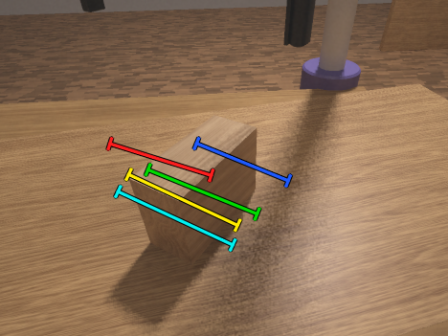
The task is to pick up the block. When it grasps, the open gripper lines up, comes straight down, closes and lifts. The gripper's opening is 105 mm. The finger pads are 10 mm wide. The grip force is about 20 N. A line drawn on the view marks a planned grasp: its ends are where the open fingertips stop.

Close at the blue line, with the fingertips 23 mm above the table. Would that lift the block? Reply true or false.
false
